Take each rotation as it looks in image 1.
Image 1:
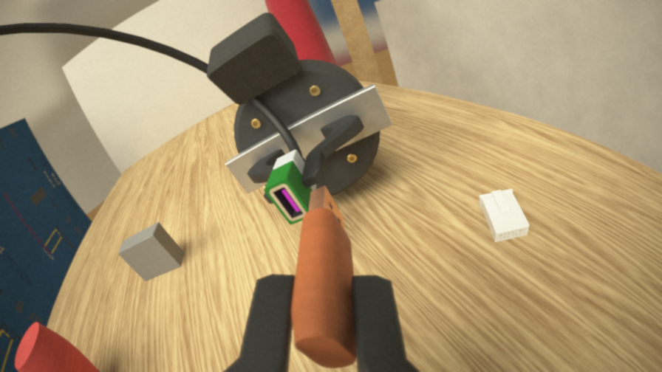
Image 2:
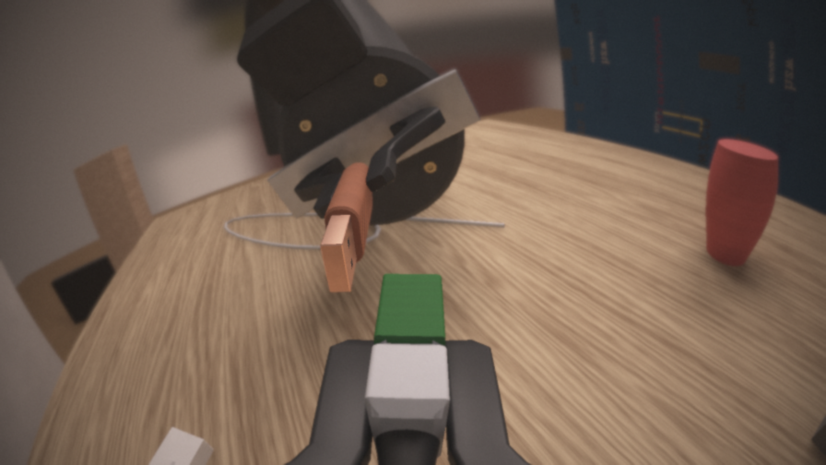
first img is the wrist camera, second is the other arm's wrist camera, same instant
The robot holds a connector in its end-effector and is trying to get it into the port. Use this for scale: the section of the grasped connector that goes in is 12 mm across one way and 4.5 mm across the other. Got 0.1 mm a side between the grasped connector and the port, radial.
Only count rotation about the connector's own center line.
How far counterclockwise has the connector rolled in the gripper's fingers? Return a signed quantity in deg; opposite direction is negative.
+27

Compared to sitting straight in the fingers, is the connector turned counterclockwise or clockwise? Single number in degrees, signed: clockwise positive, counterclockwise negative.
-27
